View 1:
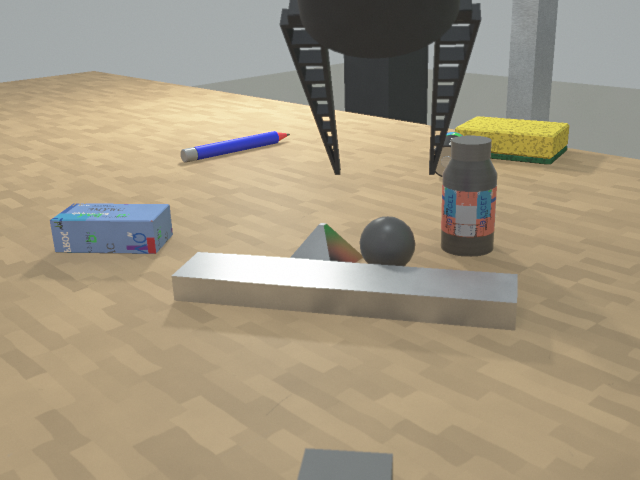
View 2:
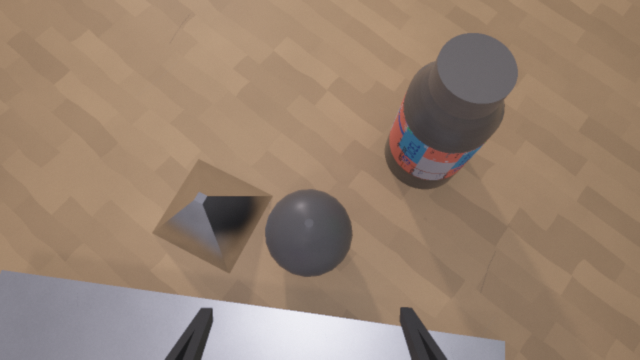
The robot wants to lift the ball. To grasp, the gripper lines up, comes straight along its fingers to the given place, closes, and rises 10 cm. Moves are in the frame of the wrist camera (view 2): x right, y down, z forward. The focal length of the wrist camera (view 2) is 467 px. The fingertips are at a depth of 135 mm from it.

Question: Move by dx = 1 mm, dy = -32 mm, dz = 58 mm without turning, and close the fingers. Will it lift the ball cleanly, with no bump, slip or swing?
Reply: No.

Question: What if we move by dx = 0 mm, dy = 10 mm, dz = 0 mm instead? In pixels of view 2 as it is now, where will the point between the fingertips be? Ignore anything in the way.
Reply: [306, 349]
